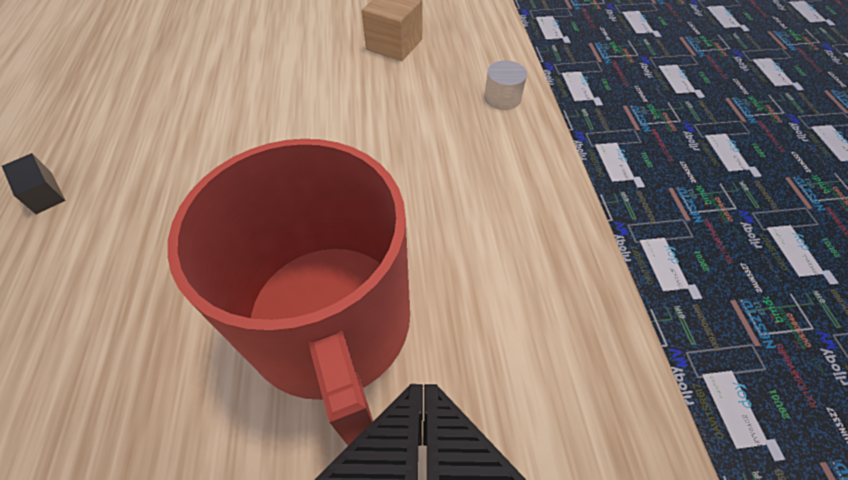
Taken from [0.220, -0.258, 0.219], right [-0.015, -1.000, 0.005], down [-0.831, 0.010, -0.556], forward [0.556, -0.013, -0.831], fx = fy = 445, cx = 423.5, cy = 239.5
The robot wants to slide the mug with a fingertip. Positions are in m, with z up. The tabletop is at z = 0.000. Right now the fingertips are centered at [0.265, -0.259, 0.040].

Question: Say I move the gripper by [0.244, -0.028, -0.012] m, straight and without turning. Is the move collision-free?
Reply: No

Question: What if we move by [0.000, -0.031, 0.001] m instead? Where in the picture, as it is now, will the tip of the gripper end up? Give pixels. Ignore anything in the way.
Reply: [503, 397]

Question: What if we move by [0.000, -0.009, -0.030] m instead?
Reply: [442, 416]

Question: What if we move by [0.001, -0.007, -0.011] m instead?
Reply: [439, 402]

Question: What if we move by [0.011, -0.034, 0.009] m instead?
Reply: [510, 362]

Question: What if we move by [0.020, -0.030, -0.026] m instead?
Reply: [485, 368]

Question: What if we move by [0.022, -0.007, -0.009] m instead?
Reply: [439, 353]

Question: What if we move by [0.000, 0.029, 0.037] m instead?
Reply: [332, 371]
